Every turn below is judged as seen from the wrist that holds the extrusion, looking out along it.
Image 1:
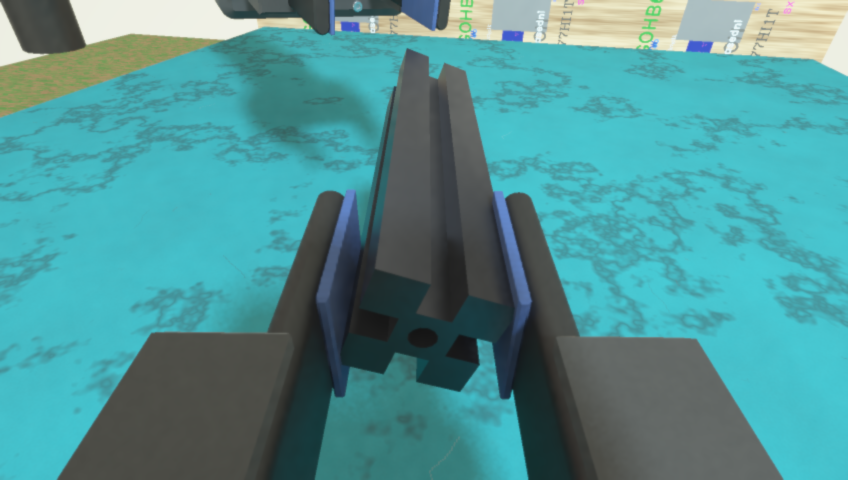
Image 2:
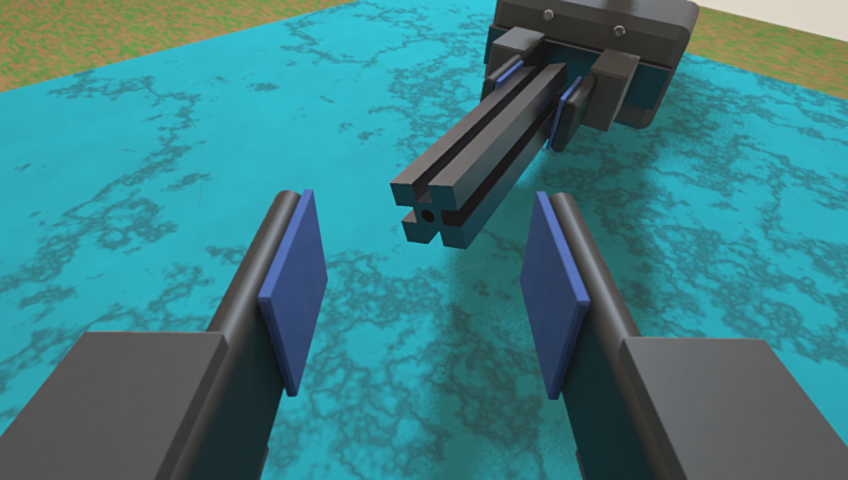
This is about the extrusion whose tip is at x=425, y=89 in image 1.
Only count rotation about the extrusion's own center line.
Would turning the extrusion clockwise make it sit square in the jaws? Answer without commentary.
No
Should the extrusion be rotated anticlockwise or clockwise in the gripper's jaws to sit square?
Anticlockwise
